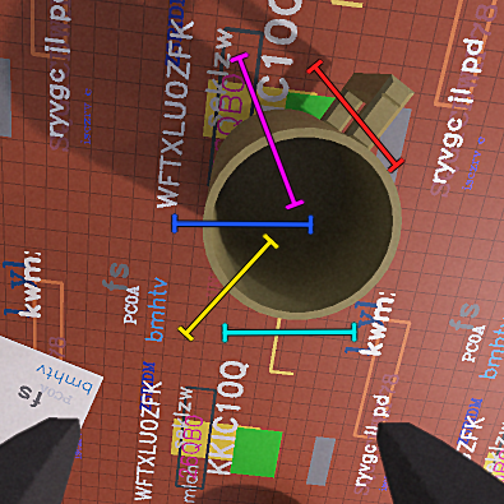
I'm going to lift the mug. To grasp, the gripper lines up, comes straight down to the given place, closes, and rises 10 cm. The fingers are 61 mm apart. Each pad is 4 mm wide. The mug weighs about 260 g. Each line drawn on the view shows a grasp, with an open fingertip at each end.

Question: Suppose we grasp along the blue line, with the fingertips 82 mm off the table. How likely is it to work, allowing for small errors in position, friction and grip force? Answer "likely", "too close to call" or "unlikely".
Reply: likely
